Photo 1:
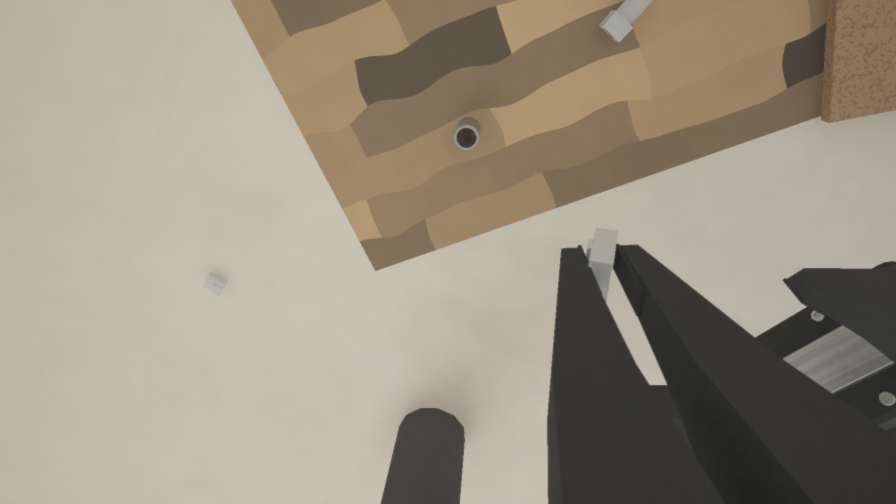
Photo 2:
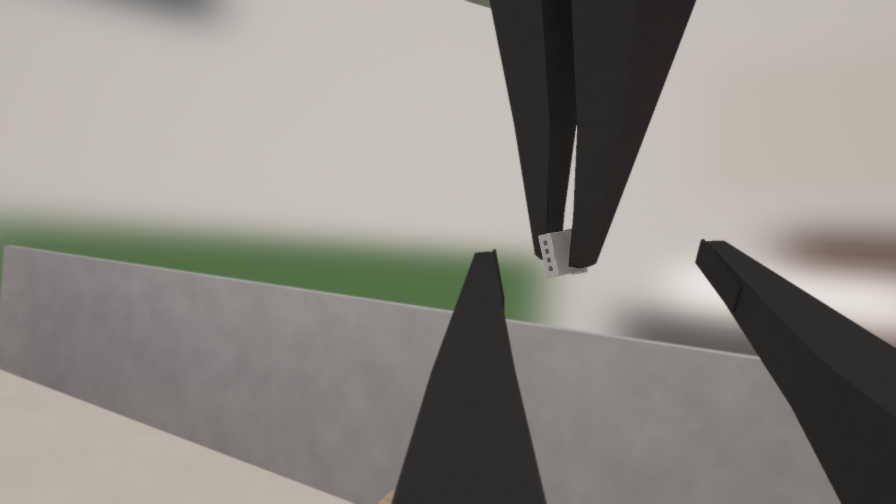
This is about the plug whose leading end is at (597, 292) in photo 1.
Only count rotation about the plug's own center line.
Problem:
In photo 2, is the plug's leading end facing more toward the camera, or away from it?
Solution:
toward
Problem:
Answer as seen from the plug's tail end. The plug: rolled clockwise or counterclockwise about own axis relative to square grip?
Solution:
clockwise
